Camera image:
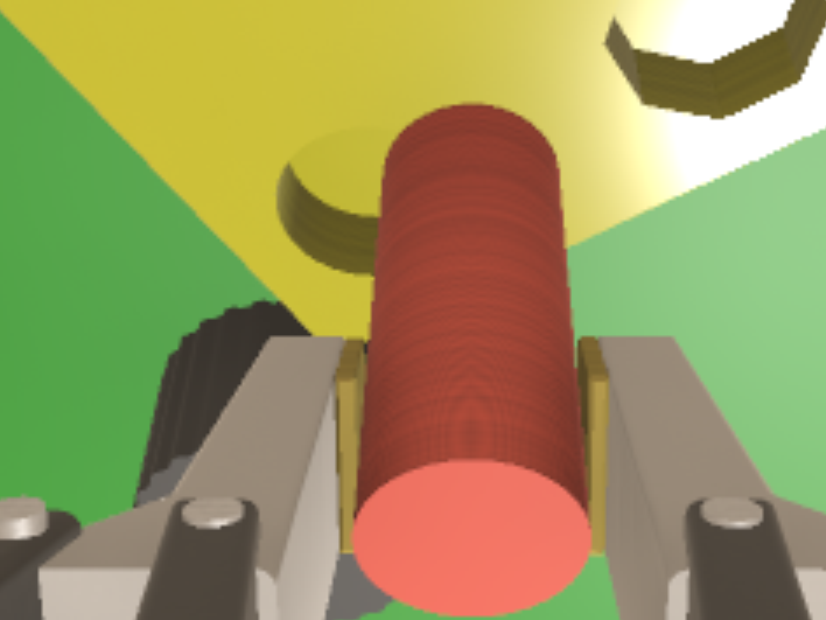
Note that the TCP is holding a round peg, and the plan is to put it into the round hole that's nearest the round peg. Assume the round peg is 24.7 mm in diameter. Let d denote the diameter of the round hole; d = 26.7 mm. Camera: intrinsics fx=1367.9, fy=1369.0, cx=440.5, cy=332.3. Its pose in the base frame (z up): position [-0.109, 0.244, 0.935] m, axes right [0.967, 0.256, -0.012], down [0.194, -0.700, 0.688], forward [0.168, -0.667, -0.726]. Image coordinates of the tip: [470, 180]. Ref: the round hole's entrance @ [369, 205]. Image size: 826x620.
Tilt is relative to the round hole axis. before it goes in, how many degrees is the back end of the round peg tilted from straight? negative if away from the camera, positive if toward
+3°
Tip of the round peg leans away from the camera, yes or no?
Yes
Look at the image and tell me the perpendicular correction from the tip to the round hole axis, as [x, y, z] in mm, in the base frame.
[-12.6, -8.6, 0.0]
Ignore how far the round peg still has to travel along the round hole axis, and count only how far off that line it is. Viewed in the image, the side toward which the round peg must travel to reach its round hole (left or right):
Left
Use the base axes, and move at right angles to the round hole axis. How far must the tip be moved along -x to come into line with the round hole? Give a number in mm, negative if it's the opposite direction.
12.6
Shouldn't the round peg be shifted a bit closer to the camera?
No
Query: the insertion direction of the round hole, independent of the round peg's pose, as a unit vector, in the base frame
[0.00, 0.00, -1.00]
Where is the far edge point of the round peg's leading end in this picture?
[466, 250]
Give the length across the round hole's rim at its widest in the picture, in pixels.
187
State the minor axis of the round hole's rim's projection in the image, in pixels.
147
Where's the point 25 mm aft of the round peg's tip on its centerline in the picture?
[471, 293]
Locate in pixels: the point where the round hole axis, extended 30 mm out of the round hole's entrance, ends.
[357, 352]
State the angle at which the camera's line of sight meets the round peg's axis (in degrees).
35
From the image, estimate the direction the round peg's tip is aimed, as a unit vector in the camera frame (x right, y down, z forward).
[0.02, -0.66, 0.76]
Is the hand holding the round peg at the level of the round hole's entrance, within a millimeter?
yes
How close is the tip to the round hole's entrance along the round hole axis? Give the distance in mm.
0.7 mm
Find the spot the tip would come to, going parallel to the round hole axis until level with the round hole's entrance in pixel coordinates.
[470, 177]
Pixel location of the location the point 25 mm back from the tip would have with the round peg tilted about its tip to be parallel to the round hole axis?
[471, 300]
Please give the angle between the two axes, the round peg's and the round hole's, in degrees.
3
